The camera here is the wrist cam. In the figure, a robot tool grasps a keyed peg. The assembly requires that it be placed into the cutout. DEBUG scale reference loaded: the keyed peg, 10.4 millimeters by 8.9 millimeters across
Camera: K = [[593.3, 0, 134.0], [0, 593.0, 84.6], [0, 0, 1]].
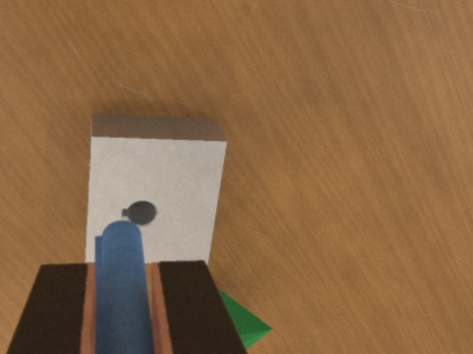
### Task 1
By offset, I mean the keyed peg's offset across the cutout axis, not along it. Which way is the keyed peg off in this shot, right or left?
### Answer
It's off to the left.
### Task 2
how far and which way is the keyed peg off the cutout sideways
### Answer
6 mm left
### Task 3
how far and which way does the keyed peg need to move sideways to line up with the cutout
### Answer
6 mm right
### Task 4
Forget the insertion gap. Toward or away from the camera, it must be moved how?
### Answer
Away from the camera
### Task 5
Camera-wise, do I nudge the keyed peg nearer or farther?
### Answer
farther
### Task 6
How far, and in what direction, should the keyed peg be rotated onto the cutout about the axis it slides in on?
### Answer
12 degrees clockwise
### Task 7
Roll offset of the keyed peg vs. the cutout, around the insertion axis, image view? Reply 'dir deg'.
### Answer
ccw 12
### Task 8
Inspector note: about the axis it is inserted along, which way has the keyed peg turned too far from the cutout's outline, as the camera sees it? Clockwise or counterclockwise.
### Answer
counterclockwise
